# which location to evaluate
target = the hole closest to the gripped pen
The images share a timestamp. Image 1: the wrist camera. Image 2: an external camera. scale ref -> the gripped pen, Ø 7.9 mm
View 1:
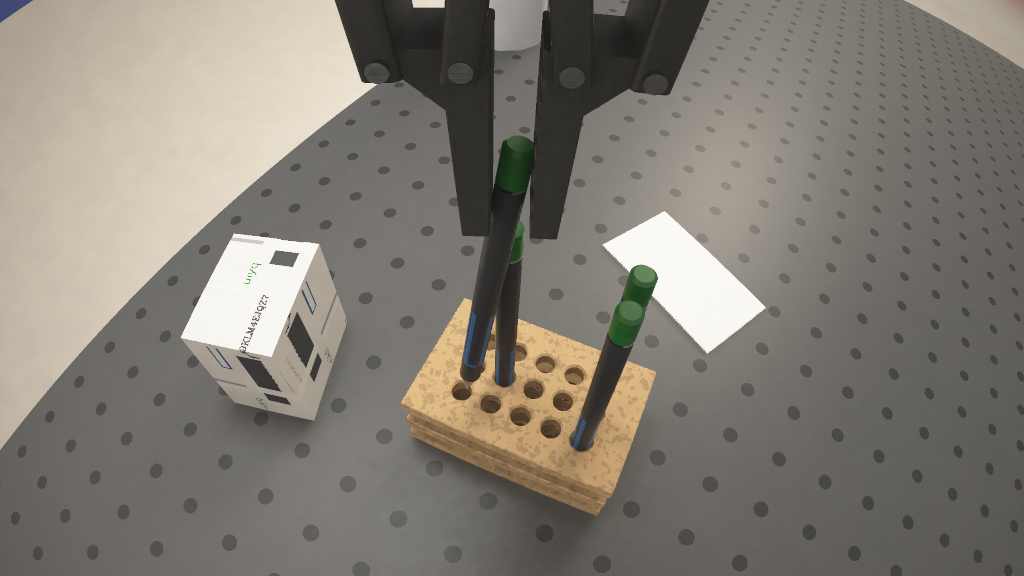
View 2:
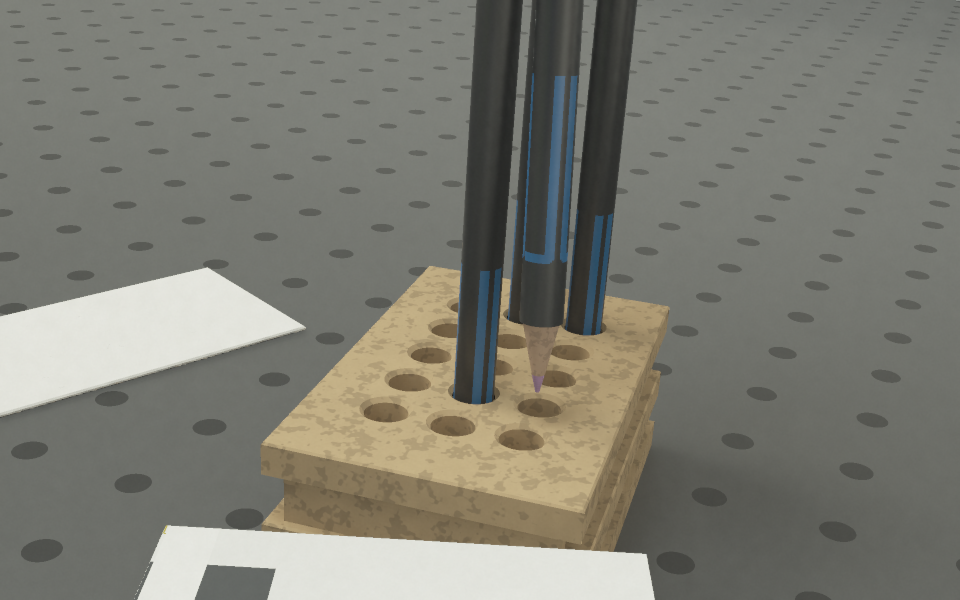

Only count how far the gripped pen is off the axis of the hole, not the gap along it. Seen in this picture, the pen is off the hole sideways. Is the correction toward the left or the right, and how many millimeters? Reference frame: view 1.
Toward the left, 2.2 mm
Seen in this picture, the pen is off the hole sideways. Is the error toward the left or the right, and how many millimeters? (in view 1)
Toward the right, 2.2 mm
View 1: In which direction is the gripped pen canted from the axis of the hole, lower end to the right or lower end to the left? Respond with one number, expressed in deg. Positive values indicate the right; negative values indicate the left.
-7.4
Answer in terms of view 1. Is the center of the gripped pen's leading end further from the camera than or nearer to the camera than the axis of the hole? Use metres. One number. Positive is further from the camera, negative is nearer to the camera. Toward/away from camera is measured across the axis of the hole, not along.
-0.0030
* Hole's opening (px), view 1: [461, 390]
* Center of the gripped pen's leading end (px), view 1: [466, 388]
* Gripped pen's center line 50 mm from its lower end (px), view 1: [481, 320]
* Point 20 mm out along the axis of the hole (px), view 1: [459, 367]
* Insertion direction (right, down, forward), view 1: [-0.03, 0.59, 0.81]
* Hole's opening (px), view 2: [521, 436]
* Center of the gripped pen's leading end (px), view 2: [537, 391]
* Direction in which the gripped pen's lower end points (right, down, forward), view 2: [-0.04, 0.96, 0.28]
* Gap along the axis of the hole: 0.0079 m
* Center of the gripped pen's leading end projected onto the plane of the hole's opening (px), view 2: [533, 429]
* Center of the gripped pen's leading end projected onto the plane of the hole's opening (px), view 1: [467, 396]
